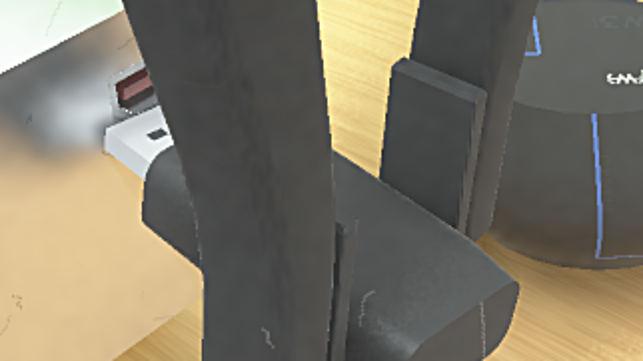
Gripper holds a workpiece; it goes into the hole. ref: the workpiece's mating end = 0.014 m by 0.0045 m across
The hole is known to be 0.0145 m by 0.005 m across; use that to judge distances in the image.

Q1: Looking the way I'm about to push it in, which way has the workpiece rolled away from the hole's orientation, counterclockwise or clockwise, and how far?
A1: Clockwise, 6°.

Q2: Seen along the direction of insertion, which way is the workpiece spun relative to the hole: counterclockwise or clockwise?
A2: It's spun clockwise.

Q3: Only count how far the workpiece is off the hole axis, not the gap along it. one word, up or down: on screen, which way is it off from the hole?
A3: down

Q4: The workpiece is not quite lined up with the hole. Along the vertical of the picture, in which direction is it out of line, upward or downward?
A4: Downward

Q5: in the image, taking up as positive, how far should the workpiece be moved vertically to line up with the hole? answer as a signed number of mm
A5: +6 mm

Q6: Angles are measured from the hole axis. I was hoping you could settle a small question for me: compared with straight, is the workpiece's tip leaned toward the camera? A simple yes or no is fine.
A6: Yes

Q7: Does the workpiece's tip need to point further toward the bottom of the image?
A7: Yes

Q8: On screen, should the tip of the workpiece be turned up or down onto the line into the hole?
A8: down
